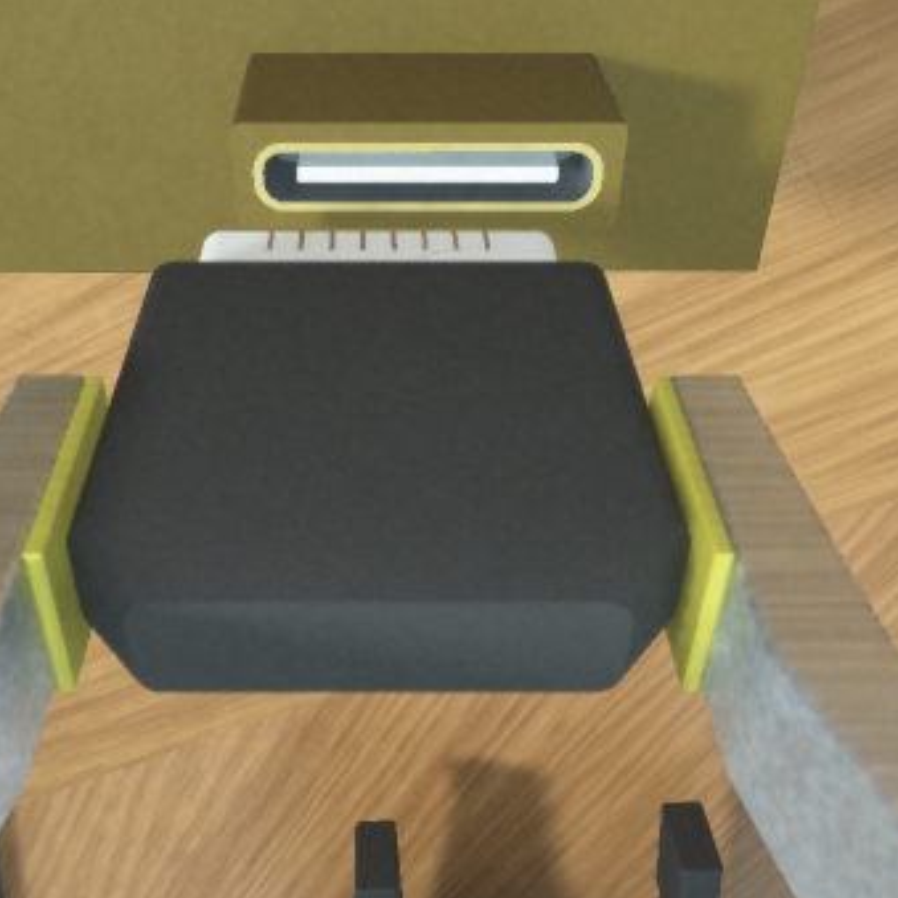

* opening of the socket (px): [428, 177]
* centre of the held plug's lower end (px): [378, 254]
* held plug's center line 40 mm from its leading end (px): [378, 539]
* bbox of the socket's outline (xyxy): [263, 151, 591, 202]
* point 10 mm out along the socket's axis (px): [432, 222]
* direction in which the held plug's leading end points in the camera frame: [0.00, -0.59, 0.81]
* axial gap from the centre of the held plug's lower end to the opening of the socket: 11 mm
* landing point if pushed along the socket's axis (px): [378, 201]
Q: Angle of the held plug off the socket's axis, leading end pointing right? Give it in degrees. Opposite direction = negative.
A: 0
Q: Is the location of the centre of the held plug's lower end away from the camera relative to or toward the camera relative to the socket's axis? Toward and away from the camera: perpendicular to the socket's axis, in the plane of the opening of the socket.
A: away
